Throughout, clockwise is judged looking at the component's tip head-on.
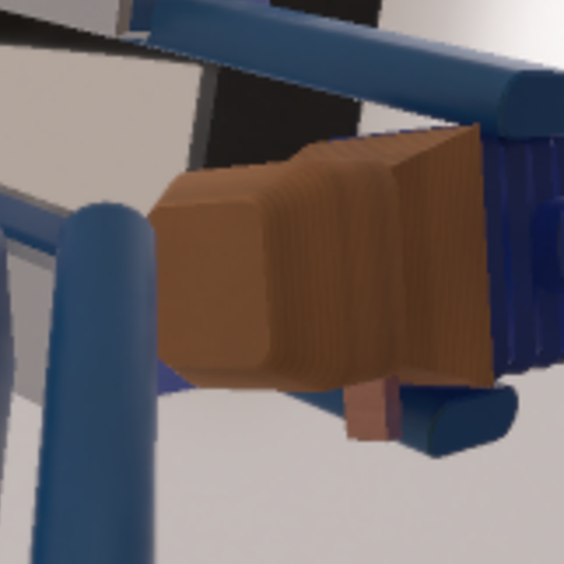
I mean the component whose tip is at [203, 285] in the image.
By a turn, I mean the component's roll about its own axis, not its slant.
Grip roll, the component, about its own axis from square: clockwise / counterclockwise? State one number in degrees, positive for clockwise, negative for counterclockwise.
-17.5
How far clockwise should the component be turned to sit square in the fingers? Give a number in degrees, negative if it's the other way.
17.5
